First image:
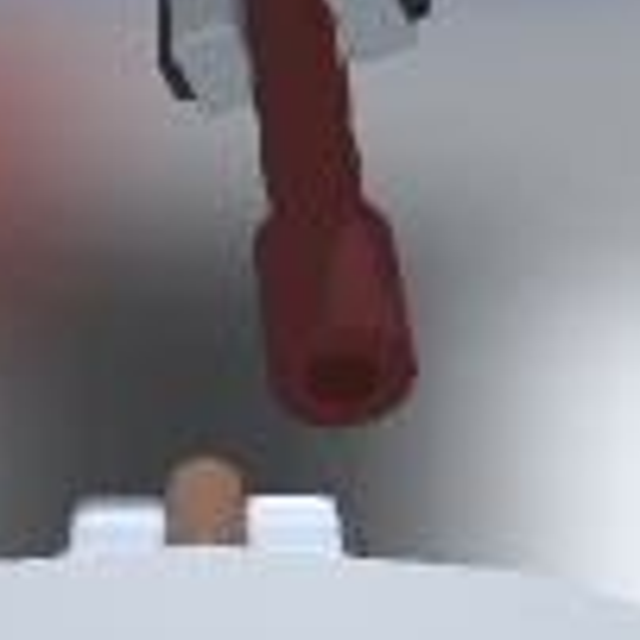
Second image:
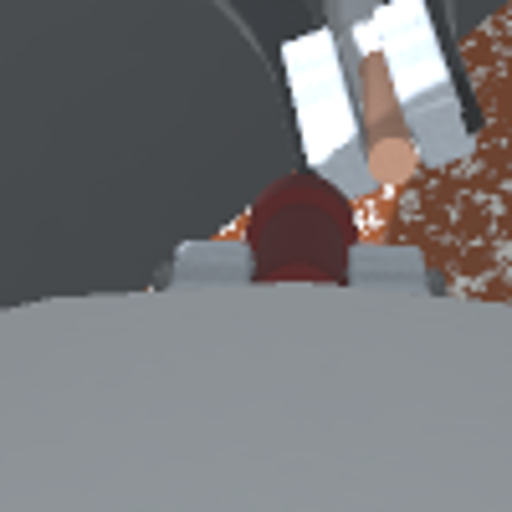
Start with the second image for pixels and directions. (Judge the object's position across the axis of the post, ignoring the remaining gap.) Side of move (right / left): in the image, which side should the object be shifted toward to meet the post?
Right
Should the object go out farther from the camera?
No
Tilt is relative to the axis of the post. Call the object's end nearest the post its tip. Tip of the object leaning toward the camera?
No
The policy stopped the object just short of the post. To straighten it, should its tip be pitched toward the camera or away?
Its tip should be pitched toward the camera.
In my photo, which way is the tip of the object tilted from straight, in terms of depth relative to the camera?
Away from the camera
